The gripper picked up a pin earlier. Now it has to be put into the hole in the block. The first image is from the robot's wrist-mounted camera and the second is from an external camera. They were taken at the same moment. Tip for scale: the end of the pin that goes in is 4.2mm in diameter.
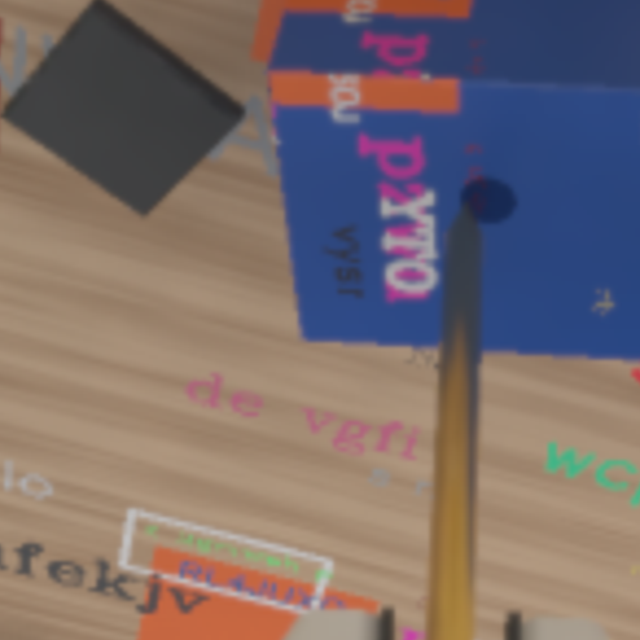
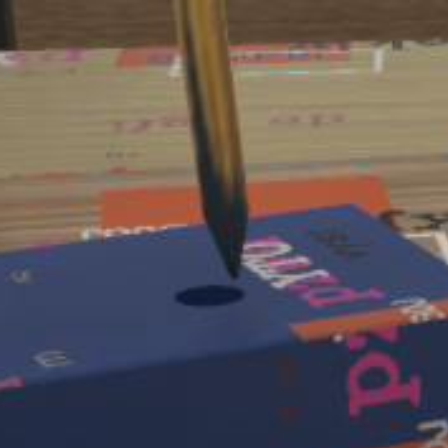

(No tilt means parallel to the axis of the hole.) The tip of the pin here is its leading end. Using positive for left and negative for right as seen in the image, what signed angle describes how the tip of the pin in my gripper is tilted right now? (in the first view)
4°
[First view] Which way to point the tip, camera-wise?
Toward the camera.
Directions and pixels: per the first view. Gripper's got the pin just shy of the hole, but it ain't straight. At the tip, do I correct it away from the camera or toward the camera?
Toward
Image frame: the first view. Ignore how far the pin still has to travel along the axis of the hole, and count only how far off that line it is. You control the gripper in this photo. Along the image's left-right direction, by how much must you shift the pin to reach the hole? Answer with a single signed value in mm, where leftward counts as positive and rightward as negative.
-2.4 mm
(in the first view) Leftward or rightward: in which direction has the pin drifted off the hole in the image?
Leftward
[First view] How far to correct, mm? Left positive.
-2.4 mm
